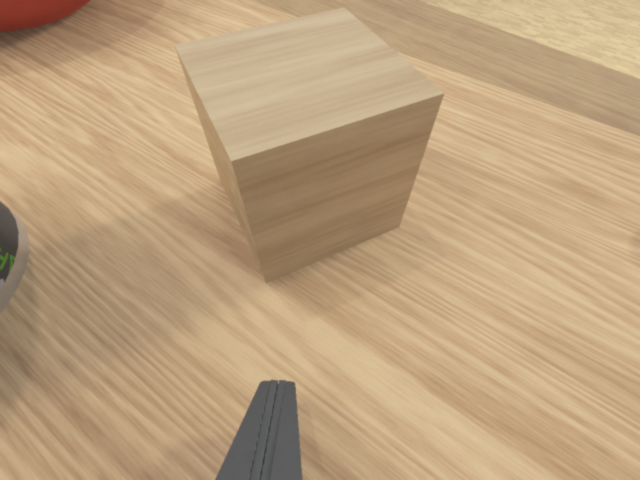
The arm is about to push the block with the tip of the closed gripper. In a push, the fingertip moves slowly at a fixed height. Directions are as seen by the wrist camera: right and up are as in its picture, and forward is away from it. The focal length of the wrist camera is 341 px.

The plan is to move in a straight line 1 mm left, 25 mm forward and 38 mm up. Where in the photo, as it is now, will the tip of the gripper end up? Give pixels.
[285, 234]

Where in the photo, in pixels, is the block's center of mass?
[303, 149]

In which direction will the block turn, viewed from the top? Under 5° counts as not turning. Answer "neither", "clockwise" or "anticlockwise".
clockwise
